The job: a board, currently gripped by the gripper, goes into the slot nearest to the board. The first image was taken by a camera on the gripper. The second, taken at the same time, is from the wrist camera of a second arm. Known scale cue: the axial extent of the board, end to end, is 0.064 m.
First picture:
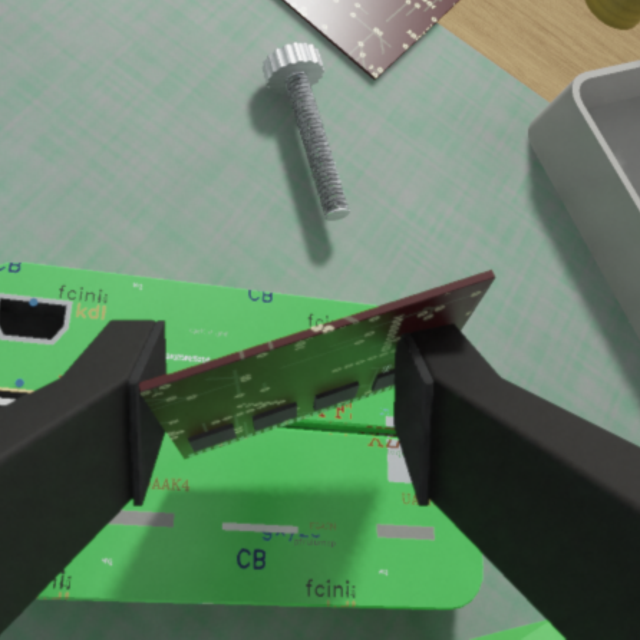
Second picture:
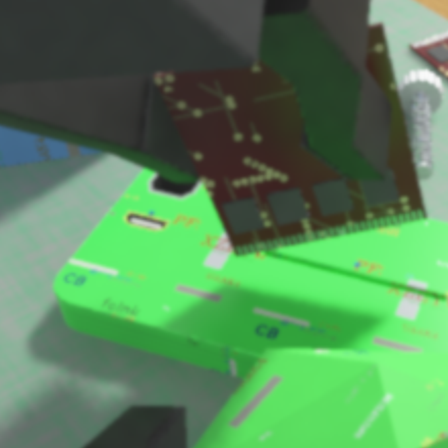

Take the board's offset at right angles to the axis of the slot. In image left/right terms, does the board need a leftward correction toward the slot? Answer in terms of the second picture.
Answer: No
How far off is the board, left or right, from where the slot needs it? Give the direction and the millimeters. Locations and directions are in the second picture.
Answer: 7.2 mm left
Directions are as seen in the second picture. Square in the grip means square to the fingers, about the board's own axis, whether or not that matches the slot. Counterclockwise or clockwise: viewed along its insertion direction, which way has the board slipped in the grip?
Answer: It has slipped counterclockwise in the grip.
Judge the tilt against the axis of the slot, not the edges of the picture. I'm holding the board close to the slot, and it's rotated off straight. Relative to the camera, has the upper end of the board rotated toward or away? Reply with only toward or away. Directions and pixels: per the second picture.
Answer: away
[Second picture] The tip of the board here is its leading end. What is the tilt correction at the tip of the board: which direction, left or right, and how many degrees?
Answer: Left, 15.0°
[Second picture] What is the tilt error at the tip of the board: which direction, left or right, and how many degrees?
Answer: Right, 15.0°
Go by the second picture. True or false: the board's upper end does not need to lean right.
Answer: false
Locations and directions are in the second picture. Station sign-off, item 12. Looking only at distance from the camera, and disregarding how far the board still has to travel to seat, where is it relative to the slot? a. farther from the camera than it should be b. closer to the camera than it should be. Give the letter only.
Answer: a
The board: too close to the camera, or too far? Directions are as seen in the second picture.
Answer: Too far
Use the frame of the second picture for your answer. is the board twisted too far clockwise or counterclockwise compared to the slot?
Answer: counterclockwise
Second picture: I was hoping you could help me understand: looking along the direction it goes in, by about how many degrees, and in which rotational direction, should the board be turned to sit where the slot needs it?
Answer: 19.8° clockwise
